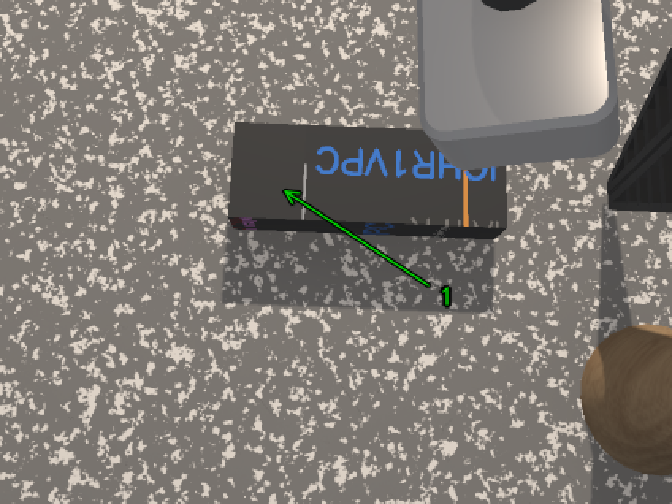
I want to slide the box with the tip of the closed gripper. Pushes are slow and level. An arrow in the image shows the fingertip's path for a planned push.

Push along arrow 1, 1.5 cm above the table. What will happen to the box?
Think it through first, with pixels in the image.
The push goes from (428, 285) to (285, 191).
In the image, it goes mostly left.
The center of mass is at (367, 182).
The push's line passes below the center of mass.
Pushing left, below the center of mass, turns it clockwise.
Answer: It slides, and turns clockwise by about 15° (seen from above).
